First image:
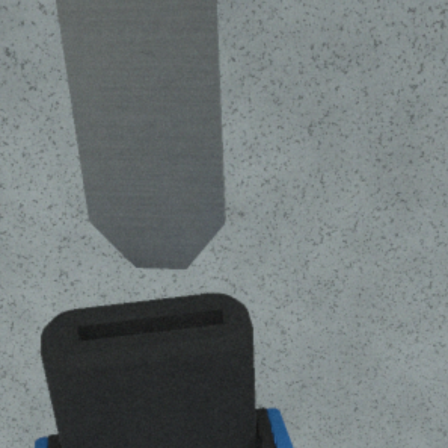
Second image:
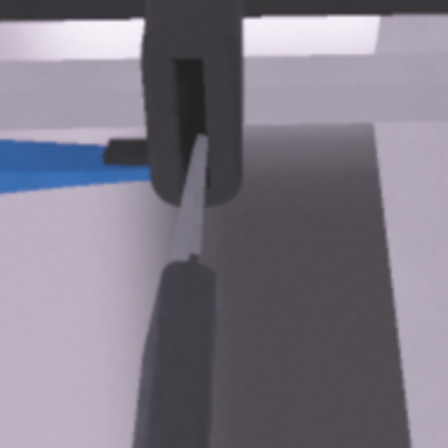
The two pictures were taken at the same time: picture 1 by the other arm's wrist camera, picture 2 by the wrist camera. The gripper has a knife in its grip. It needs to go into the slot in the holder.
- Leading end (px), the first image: (161, 267)
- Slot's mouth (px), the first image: (151, 321)
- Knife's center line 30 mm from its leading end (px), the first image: (142, 68)
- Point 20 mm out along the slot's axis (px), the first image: (137, 207)
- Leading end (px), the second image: (191, 168)
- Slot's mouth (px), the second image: (192, 128)
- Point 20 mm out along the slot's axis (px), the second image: (188, 184)
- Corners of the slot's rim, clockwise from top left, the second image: (174, 61), (203, 60), (209, 190), (183, 190)
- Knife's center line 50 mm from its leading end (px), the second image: (178, 337)
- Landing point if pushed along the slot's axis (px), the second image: (193, 142)
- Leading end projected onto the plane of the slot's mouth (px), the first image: (167, 320)
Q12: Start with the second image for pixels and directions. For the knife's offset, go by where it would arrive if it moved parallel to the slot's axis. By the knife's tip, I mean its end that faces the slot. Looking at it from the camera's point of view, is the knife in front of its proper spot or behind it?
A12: behind
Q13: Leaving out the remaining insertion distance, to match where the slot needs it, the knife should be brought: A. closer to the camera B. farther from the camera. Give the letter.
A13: A
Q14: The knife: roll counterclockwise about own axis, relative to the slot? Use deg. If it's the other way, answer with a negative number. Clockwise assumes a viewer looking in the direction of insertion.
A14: -16
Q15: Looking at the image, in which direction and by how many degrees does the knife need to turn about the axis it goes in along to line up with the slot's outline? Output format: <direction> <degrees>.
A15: counterclockwise 16
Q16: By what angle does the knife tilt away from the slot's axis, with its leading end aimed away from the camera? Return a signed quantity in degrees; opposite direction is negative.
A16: -1
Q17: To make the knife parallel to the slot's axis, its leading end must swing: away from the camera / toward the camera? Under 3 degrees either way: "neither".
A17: neither
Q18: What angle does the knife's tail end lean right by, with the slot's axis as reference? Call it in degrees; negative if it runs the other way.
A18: 0
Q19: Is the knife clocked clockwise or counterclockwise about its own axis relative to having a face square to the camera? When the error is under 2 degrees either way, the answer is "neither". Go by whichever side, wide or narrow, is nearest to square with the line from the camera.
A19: Clockwise
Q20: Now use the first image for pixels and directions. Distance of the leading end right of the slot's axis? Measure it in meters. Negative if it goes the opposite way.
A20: 0.0026
